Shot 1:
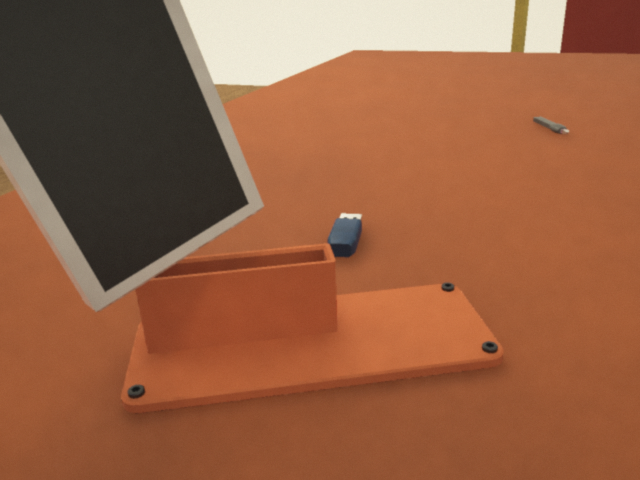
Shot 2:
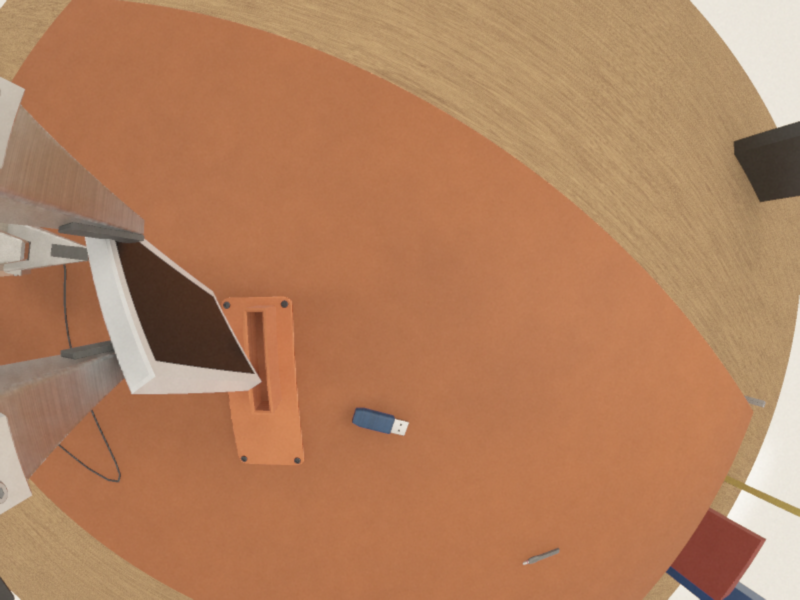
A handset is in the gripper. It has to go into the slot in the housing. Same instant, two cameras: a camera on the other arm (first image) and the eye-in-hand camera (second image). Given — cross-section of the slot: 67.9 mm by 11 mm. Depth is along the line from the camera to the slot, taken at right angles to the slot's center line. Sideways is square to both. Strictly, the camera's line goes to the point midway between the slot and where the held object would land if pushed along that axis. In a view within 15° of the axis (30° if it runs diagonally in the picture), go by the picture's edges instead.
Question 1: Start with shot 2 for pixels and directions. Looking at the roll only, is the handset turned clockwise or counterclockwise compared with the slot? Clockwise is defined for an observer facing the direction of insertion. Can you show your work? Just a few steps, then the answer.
Across its tip, its midline runs from (223, 343) to (234, 336)
Matched to the slot, that would run from (223, 339) to (234, 339)
So it's rolled about 32° counterclockwise
=> Counterclockwise
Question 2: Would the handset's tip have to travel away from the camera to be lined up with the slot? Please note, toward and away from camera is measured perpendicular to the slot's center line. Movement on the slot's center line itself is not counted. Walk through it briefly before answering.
Shot 2: tip at (228, 339), slot at (257, 363)
Shot 1: tip at (181, 254), slot at (236, 261)
Let g be the gap along the axis, d the offset away from shot 2's camera, and s the offset downward in shot 2
s ≈ -22.5 mm
In shot 2 it looks 4.5 mm out along the axis: 0.35 g + 0.93 d + 0.13 s = 4.5
In shot 1 it looks 4.6 mm out along the axis: 0.9 g - 0.39 d + 0.21 s = 4.6
Solving: g = 11.9 mm, d = 3.5 mm
=> No
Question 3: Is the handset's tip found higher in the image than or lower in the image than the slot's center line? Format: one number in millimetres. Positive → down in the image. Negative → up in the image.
-22.5
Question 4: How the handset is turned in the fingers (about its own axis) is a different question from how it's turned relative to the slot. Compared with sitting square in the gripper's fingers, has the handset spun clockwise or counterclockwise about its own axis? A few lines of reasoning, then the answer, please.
Across its tip, its midline runs from (223, 343) to (234, 336)
Square in the fingers, that would run from (223, 339) to (234, 339)
So it's rolled about 32° counterclockwise
=> Counterclockwise
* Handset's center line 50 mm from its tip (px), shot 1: (113, 118)
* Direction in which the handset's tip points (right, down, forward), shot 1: [0.31, 0.85, 0.44]
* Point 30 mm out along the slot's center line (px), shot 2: (243, 374)
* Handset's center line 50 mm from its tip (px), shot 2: (194, 326)
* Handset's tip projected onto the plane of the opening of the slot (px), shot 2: (235, 336)
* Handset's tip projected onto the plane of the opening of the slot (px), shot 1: (186, 285)
